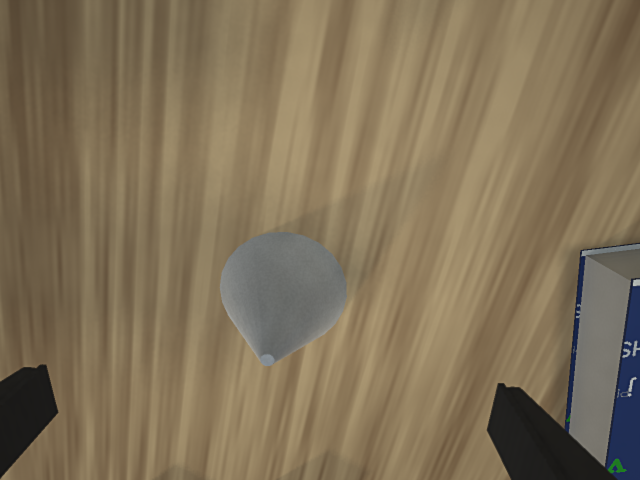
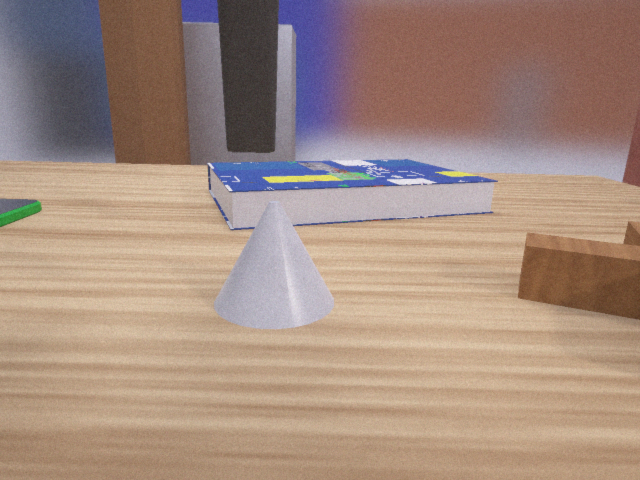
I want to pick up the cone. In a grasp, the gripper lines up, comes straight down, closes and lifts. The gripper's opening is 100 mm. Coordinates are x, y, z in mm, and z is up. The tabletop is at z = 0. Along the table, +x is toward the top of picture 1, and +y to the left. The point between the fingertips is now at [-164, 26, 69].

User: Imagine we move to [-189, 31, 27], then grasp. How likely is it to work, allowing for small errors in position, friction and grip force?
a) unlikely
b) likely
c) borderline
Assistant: a
